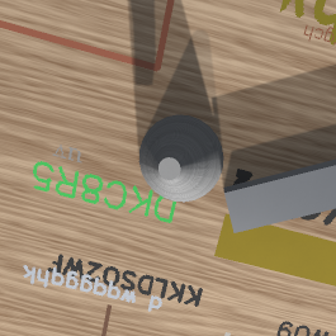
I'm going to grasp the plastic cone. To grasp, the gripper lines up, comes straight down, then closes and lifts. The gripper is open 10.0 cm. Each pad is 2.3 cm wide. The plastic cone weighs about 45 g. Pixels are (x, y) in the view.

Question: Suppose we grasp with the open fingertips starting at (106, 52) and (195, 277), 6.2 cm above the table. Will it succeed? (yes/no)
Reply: yes
